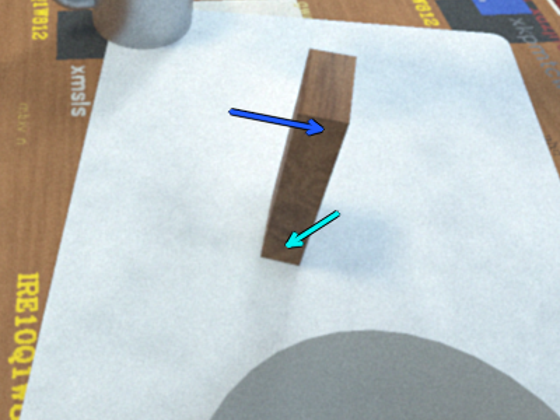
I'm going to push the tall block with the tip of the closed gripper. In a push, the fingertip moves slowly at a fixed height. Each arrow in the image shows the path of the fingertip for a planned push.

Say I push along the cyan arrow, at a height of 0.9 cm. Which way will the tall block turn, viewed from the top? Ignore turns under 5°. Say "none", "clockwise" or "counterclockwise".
clockwise
